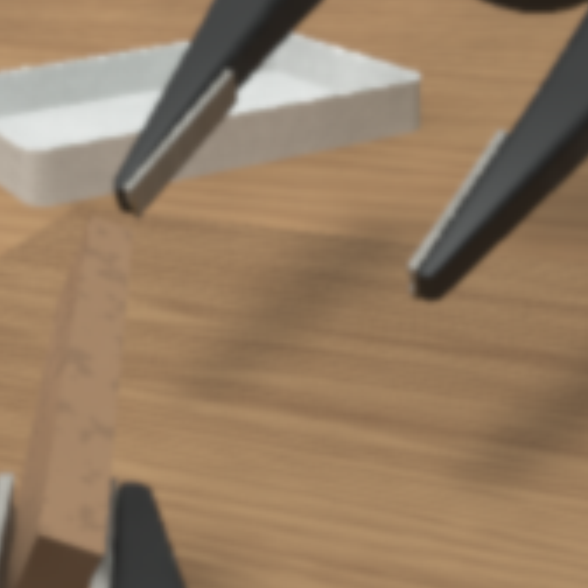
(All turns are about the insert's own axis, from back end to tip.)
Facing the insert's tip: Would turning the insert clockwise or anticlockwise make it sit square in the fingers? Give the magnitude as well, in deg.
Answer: Clockwise, 20°
